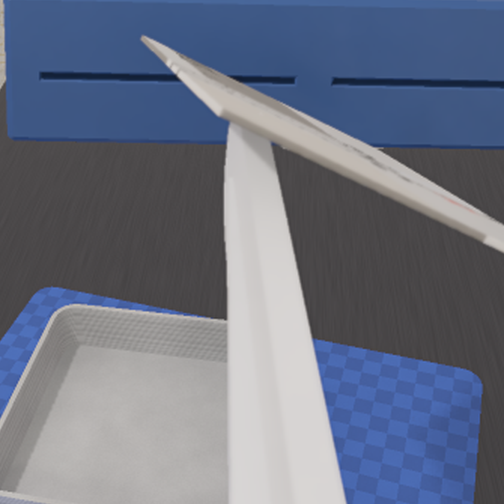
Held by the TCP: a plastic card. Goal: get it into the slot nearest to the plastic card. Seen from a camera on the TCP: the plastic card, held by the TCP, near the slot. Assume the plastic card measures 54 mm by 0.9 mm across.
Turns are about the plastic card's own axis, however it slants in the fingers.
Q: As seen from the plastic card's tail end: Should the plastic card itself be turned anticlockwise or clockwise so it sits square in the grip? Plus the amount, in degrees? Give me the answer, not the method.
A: 25 degrees anticlockwise
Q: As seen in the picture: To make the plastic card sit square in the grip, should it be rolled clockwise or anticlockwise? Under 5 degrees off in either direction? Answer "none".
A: anticlockwise
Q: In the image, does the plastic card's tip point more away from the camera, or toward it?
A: away
